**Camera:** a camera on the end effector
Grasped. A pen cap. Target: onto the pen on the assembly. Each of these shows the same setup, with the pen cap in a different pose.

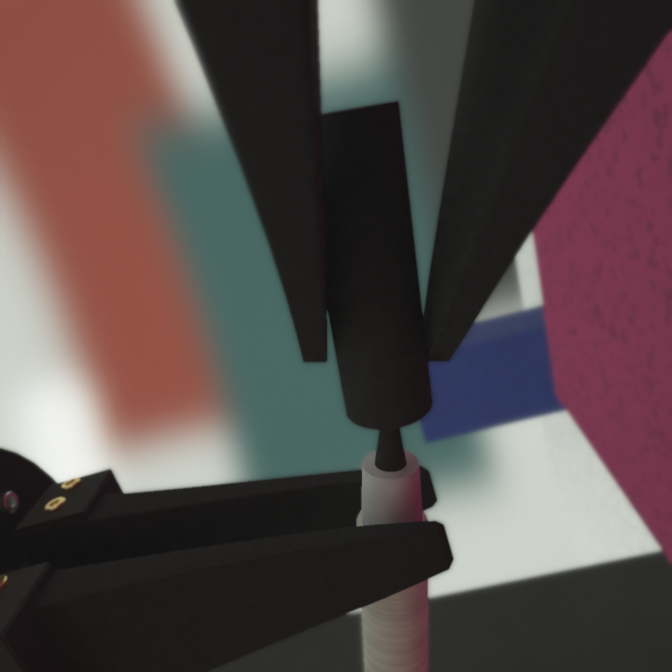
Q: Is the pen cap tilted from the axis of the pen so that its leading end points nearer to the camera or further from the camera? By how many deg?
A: 3 degrees further
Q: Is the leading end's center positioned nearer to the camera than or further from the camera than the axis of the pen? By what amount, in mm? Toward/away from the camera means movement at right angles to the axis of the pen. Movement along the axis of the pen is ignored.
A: 0.3 mm nearer

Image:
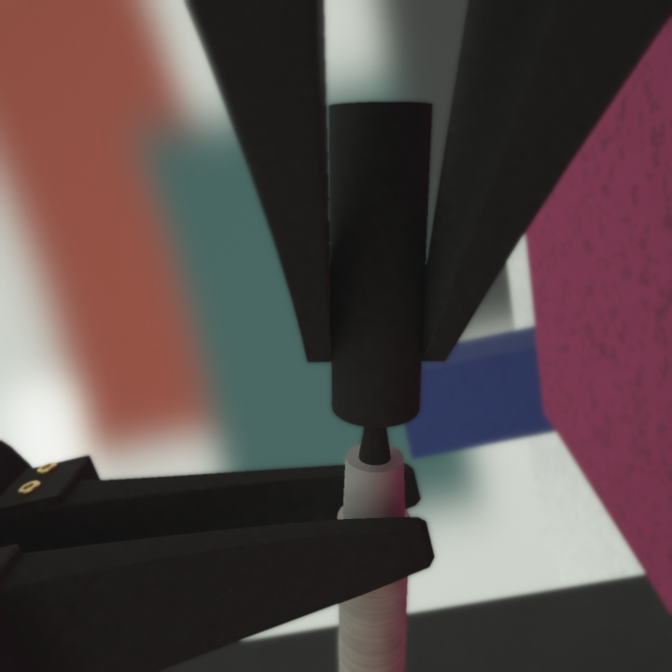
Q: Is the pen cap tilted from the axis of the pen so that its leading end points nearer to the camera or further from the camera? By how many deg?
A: 0 degrees
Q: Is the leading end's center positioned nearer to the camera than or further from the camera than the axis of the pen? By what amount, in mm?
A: 0.0 mm
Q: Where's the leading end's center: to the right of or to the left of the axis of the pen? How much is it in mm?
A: 0.0 mm

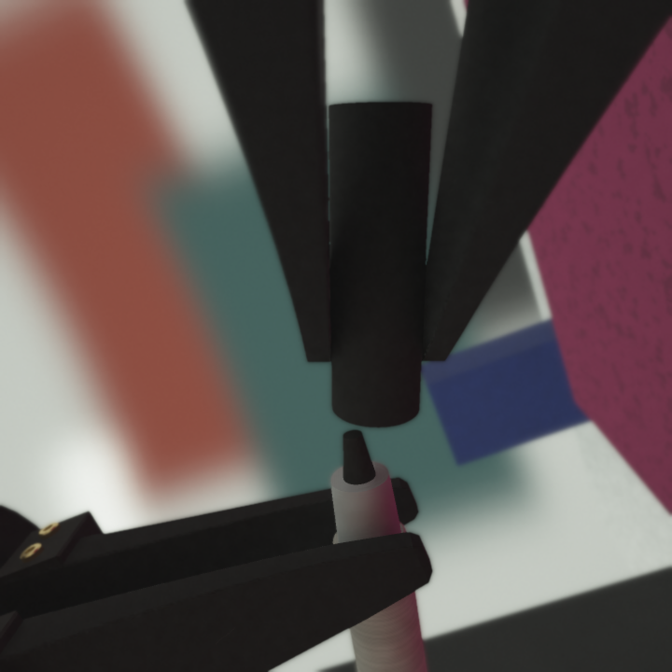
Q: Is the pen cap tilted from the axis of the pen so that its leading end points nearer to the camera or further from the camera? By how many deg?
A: 2 degrees further
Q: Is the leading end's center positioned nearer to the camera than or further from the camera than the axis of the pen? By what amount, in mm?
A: 2.8 mm further
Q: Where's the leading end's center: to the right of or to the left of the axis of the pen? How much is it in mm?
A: 4.9 mm right

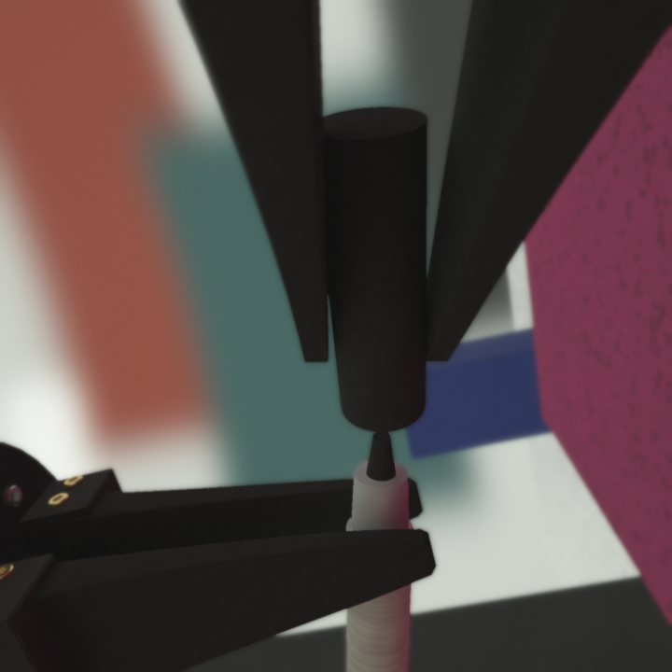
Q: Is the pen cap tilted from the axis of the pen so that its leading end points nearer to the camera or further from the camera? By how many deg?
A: 17 degrees further
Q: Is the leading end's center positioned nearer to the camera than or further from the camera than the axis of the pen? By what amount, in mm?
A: 3.8 mm nearer
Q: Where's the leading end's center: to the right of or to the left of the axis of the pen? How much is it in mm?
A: 0.1 mm right
